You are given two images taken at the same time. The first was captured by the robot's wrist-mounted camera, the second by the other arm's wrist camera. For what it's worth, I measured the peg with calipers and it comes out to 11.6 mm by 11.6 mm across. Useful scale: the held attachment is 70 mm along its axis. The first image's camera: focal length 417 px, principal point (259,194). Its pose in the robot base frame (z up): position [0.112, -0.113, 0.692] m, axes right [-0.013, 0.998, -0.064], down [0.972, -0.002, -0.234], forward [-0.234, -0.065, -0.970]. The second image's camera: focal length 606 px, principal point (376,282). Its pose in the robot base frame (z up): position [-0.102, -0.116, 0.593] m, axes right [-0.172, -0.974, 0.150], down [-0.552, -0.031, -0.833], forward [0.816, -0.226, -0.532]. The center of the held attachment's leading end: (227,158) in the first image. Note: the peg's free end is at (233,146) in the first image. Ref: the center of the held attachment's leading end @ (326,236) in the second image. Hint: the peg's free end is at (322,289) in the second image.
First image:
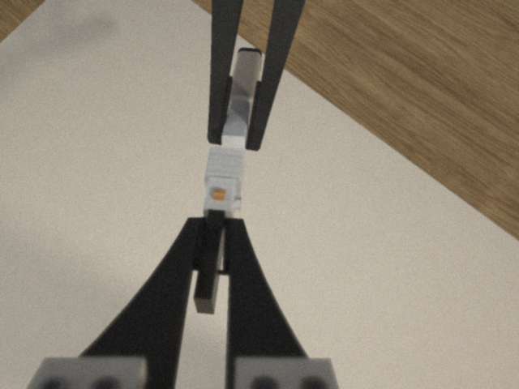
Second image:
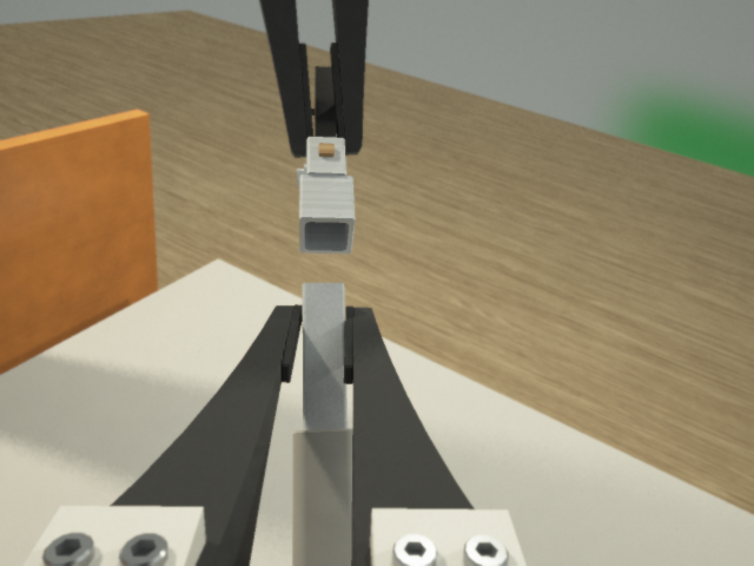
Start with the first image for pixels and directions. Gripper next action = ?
Swing the held attachment's rear end 18.3° closer to the camera, pivoting on its leading end. Move the held attachment 1.5 mm right and 2.3 mm farther from the camera. Then slide it straight on.
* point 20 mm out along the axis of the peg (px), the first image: (228,169)
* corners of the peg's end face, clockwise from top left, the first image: (221,134), (245,136), (244,156), (221,154)
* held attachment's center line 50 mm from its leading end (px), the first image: (212,256)
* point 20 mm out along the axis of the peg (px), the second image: (321,224)
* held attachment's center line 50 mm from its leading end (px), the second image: (324,124)
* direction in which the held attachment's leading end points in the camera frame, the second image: [0.06, 0.80, -0.59]
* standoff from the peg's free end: 15.1 mm
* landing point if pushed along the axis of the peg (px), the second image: (327,286)
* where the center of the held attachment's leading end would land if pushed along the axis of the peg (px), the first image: (231,141)
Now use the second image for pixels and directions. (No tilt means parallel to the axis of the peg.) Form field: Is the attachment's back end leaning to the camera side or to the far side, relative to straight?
The back end leans 18.4° to the far side.
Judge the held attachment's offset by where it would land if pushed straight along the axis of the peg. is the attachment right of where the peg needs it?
yes
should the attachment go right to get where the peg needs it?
no
